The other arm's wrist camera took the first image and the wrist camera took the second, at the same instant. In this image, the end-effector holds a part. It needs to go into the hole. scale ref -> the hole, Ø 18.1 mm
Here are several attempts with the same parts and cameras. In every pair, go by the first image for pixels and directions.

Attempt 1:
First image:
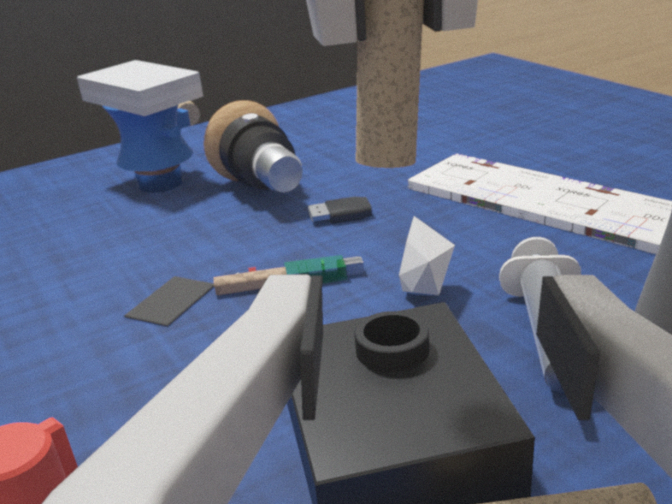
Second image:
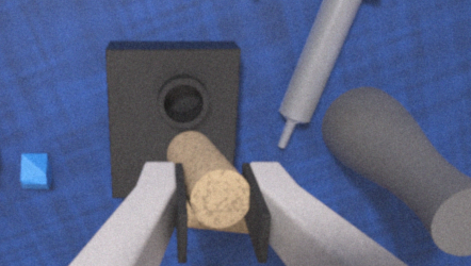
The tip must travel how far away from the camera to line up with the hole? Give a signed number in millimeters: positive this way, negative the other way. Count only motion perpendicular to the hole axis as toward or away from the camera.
2.4
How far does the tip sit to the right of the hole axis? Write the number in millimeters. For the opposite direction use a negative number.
0.8
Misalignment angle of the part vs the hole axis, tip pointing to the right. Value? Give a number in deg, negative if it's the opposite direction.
-5
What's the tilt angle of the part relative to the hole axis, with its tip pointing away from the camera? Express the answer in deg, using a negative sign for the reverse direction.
-8
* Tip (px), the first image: [385, 160]
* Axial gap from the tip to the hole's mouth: 57.3 mm

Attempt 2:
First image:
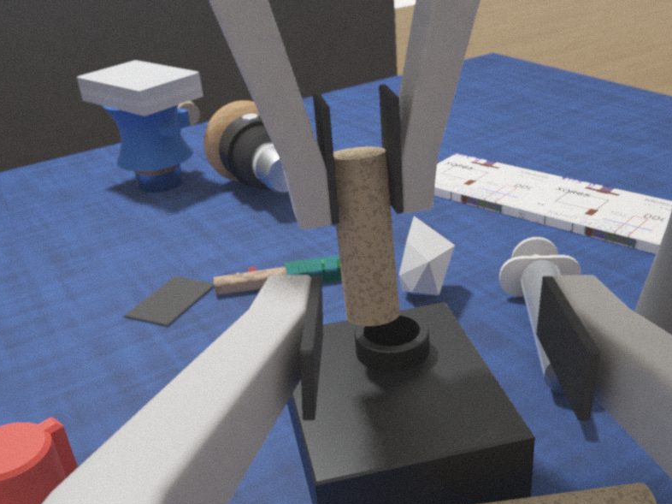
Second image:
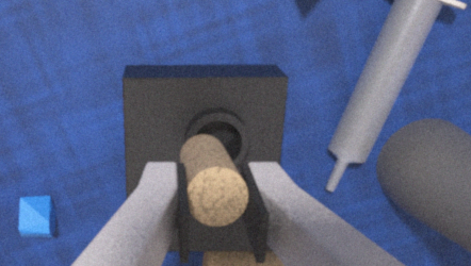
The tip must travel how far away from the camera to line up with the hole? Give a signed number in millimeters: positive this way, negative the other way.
3.3
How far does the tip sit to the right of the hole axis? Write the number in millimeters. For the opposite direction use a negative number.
-5.5
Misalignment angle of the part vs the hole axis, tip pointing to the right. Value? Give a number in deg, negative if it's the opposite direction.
2
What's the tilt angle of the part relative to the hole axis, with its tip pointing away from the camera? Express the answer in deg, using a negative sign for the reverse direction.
-9
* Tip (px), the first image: [373, 314]
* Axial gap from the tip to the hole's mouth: 8.2 mm

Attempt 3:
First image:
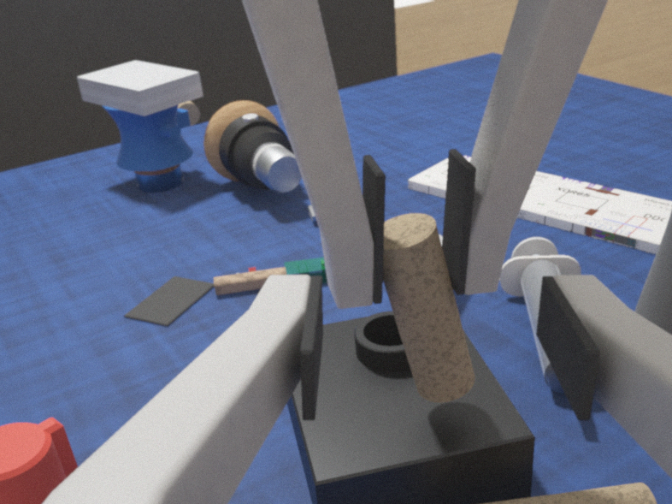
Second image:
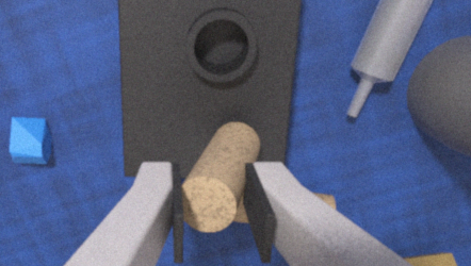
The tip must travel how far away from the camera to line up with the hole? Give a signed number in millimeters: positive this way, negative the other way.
30.1
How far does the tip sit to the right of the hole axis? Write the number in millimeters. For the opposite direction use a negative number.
15.6
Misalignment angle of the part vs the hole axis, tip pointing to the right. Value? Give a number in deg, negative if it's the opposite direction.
12
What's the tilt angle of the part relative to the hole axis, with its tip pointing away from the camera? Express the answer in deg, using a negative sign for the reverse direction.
3
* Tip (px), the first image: [445, 381]
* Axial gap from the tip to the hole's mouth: 1.9 mm
